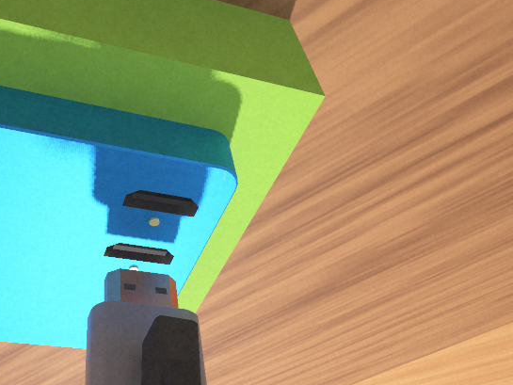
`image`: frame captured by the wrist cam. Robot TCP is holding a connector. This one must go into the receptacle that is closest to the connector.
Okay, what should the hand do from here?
It's lined up and straight, so push it straight in.
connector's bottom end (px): [141, 277]
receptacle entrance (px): [140, 253]
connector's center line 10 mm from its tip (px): [143, 321]
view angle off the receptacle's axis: 51°
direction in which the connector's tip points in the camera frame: [-0.08, -0.68, 0.73]
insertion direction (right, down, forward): [-0.09, -0.68, 0.73]
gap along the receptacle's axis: 6 mm
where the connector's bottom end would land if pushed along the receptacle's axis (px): [140, 253]
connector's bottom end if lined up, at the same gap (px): [141, 277]
